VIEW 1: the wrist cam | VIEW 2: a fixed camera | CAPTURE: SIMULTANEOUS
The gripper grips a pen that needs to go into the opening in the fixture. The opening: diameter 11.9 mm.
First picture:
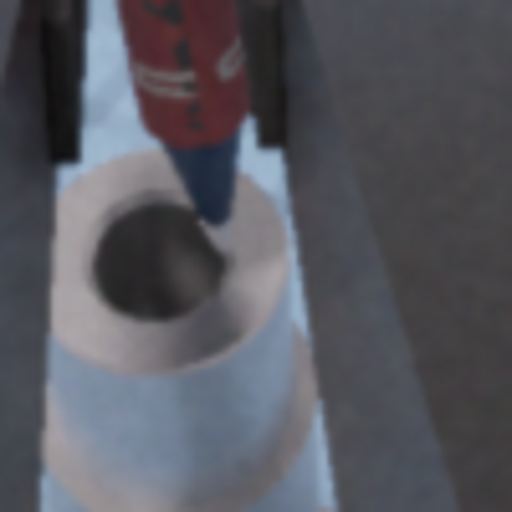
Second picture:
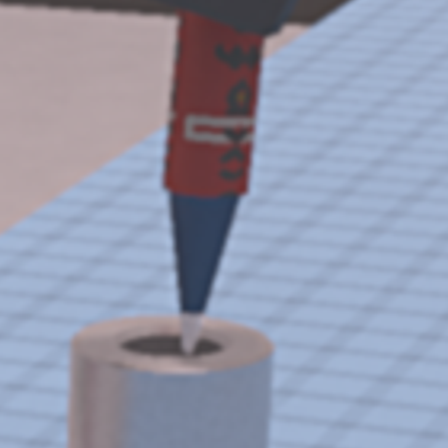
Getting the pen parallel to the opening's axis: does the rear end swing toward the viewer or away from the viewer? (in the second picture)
toward

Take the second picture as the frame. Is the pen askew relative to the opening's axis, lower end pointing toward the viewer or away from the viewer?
toward

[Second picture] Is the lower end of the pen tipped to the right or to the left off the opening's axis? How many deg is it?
left, 3°

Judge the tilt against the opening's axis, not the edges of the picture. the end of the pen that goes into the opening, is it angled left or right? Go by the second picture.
left

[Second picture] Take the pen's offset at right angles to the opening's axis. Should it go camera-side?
No.
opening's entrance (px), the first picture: (158, 253)
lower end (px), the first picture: (222, 248)
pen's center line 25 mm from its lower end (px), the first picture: (185, 45)
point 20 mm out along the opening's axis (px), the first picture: (142, 108)
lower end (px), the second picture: (188, 352)
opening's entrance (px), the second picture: (172, 340)
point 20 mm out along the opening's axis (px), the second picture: (179, 167)
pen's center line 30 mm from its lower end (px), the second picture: (215, 83)
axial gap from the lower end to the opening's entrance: 0.2 mm
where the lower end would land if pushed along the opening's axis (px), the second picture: (188, 354)
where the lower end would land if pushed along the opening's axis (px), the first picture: (222, 249)

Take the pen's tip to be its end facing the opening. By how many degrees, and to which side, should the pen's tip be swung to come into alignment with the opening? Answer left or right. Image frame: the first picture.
4 degrees, left

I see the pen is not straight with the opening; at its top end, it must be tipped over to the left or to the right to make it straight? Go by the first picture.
It must be tipped to the right.
